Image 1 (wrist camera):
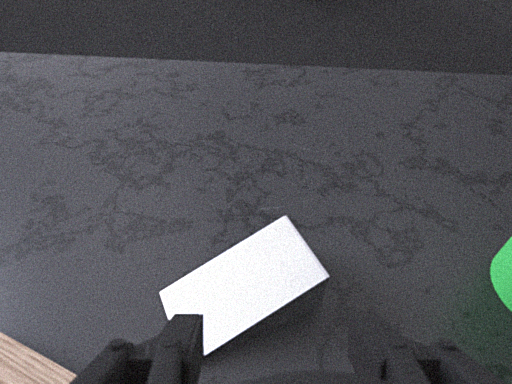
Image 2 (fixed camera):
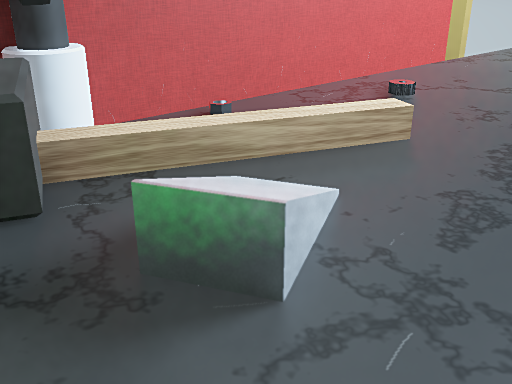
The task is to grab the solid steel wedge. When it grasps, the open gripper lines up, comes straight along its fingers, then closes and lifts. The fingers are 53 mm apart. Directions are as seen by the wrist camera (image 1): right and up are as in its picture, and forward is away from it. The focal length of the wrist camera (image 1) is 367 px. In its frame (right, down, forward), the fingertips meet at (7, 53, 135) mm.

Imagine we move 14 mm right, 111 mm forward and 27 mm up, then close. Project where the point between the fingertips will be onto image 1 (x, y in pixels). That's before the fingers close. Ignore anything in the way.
(287, 229)

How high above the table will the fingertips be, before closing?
34 mm

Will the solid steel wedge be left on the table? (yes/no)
yes

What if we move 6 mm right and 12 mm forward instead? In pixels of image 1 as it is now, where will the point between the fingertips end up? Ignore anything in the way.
(288, 323)

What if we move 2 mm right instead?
(280, 334)

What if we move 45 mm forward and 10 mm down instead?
(271, 319)

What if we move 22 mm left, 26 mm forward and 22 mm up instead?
(222, 261)

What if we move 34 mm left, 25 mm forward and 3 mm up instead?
(194, 306)

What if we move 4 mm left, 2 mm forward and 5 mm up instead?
(265, 319)
